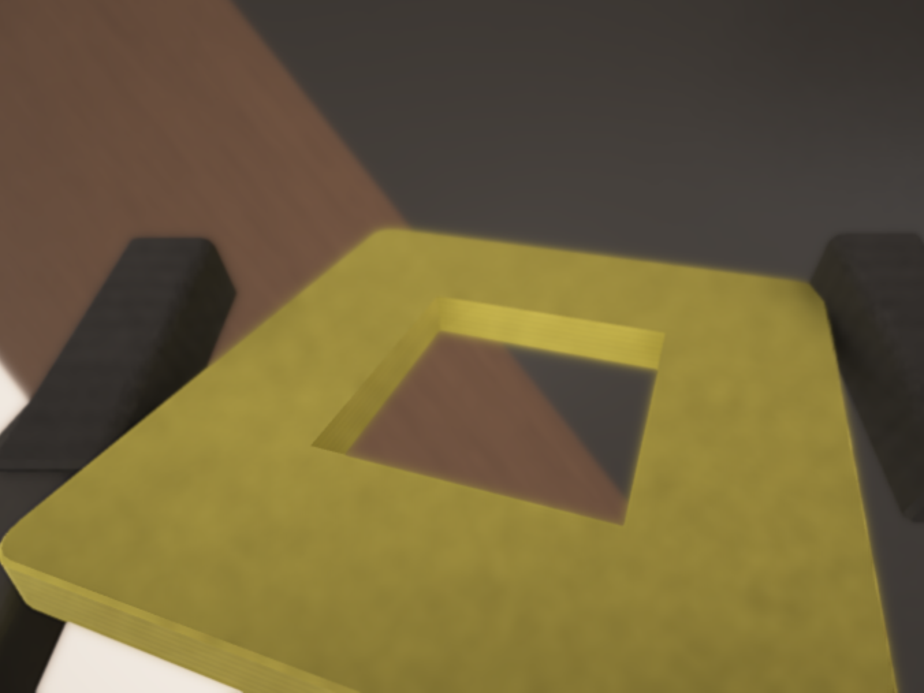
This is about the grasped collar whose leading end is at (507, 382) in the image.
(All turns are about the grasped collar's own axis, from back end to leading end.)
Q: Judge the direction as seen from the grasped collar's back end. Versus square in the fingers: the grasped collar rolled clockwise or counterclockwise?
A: Counterclockwise
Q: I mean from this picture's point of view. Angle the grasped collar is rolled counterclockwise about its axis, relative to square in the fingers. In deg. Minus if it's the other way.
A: -18
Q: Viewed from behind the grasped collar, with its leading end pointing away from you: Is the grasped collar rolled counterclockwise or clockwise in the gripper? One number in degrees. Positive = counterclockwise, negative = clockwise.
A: 18
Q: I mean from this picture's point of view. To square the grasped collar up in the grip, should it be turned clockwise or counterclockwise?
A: Counterclockwise
